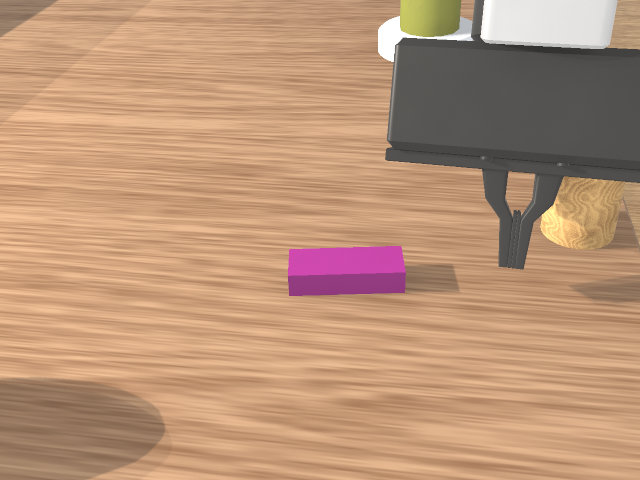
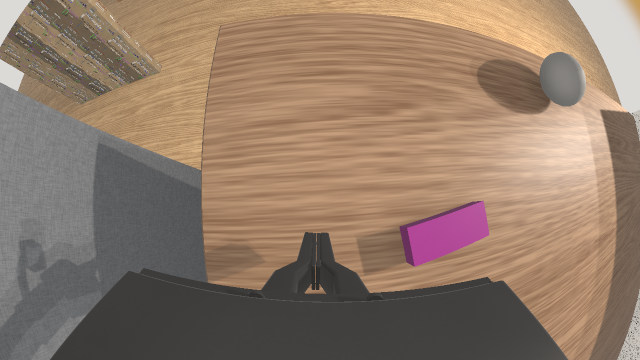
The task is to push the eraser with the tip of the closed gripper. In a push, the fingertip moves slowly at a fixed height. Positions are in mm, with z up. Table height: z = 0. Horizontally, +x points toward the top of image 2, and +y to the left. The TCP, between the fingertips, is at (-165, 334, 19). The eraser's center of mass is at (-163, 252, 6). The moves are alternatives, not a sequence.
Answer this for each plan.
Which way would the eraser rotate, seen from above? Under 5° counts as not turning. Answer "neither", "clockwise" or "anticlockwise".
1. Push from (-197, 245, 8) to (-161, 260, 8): clockwise
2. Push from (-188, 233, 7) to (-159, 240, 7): anticlockwise
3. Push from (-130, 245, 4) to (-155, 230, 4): clockwise
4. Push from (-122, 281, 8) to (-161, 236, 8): clockwise
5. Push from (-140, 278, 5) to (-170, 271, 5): anticlockwise
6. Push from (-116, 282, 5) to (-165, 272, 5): anticlockwise
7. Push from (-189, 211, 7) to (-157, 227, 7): anticlockwise
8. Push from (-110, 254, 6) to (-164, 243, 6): clockwise
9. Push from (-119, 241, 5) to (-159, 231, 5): clockwise
